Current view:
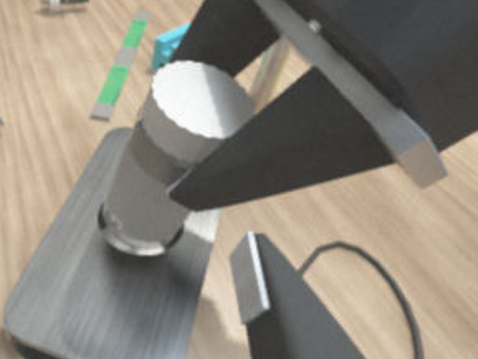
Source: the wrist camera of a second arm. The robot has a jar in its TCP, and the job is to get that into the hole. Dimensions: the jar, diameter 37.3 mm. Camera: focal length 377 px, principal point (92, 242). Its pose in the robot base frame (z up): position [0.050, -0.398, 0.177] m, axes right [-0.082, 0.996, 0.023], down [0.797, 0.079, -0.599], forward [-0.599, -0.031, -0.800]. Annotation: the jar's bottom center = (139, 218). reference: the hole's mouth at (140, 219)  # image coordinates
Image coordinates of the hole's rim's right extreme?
(184, 227)
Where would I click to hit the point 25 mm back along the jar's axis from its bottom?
(155, 187)
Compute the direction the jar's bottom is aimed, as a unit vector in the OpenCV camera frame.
[-0.18, 0.47, 0.86]
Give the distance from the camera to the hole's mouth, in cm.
20.1 cm
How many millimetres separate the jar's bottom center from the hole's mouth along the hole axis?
10.5 mm
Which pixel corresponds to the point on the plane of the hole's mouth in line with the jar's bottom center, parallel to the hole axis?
(137, 231)
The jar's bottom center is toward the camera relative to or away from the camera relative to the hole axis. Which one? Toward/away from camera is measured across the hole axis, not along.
Toward
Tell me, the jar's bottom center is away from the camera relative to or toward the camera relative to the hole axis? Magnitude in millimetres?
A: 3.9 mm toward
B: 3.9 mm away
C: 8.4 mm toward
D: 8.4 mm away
C
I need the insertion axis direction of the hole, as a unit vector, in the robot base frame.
[0.00, 0.00, -1.00]
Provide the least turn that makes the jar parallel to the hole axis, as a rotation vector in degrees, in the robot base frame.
[10, -7, 0]
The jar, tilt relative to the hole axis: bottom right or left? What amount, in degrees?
10° left
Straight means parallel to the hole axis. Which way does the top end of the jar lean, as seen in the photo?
Right
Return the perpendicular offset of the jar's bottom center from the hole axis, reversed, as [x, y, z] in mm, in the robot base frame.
[-8.2, 1.9, 0.0]
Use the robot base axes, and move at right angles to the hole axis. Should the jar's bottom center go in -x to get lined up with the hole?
Yes
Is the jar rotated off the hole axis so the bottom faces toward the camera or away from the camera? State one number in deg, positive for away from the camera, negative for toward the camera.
6
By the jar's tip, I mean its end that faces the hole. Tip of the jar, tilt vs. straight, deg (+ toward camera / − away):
-6°
